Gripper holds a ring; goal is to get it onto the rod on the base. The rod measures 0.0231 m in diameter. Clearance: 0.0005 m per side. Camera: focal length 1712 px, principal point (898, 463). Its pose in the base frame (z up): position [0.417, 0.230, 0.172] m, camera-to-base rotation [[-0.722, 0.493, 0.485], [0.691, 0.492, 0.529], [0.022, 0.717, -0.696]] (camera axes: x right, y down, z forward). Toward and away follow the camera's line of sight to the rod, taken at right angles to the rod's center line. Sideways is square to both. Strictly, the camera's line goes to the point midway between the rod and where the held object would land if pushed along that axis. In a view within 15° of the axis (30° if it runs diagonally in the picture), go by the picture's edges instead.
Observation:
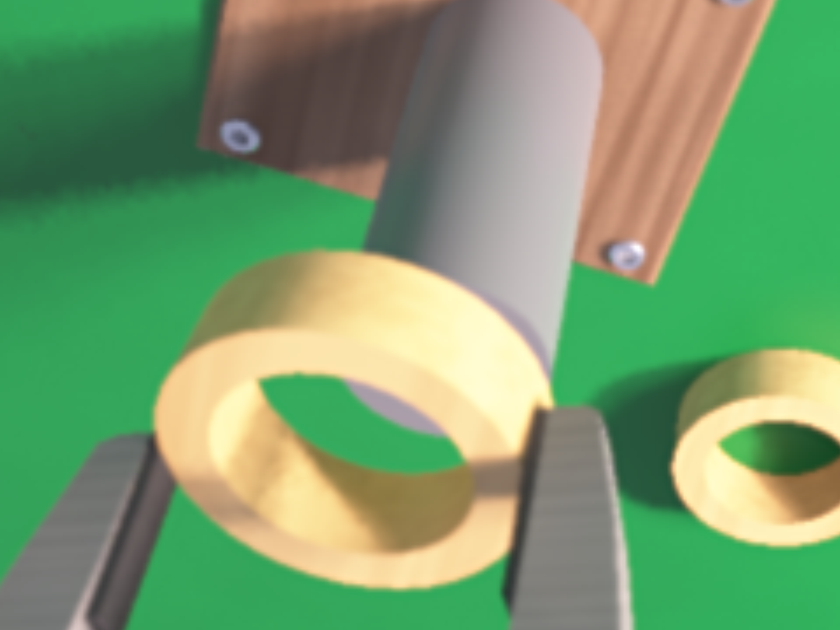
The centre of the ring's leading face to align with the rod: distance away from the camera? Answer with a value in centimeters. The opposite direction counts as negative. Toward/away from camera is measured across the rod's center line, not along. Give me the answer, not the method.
1.14

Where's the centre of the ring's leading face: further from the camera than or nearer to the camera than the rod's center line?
Nearer

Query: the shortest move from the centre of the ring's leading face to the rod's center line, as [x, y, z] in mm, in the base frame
[8.0, 9.8, 0.0]

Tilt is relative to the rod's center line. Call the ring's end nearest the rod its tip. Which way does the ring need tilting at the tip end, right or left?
Left

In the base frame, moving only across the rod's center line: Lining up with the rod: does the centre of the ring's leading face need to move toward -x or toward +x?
+x

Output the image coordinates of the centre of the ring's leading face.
(377, 386)

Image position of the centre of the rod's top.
(443, 361)

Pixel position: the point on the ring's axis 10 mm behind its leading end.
(346, 461)

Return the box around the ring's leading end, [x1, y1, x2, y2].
[199, 249, 550, 505]

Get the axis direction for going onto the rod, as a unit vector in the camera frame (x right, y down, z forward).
[-0.02, -0.72, 0.70]

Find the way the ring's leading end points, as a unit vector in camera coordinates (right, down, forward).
[0.07, -0.72, 0.70]

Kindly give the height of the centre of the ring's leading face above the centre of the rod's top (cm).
1.73 cm

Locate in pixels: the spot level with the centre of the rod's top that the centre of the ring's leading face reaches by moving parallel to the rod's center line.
(409, 271)
